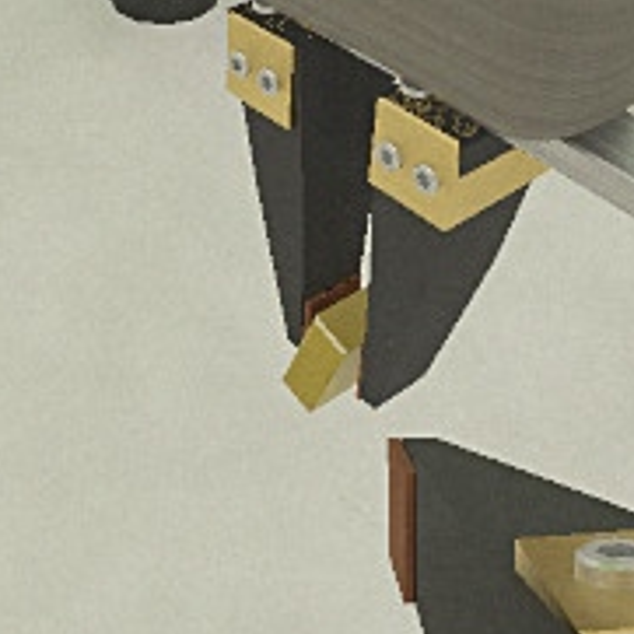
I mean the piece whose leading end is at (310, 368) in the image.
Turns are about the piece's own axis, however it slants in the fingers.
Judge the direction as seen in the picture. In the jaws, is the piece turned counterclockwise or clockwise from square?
Clockwise
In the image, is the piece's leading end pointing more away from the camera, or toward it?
Toward
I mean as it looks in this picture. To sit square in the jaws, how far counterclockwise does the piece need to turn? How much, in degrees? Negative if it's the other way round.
+18.6
